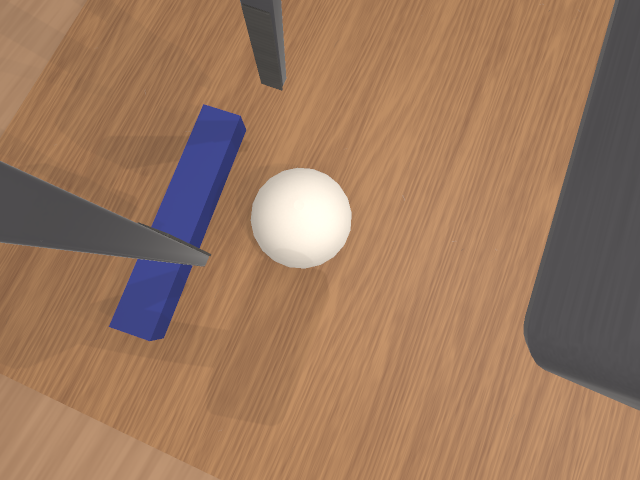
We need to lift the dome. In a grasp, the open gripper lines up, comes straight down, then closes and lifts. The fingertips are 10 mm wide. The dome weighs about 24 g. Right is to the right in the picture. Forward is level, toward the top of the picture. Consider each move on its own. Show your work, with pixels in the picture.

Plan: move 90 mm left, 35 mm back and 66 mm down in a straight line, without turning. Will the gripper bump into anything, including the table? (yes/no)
Path of the gripper's tip: [237, 165] to [101, 268]
Height above the table: 51 mm to -15 mm
After 64 mm, a finger hits the bar at [119, 301].
Answer: yes

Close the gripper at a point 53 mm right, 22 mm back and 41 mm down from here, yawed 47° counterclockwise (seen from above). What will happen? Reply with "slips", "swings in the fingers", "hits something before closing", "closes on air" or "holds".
Open fingertips: [326, 174] and [393, 303]
Their height above the table: 11 mm
Way in: a finger hits the dome at [318, 174].
Answer: hits something before closing
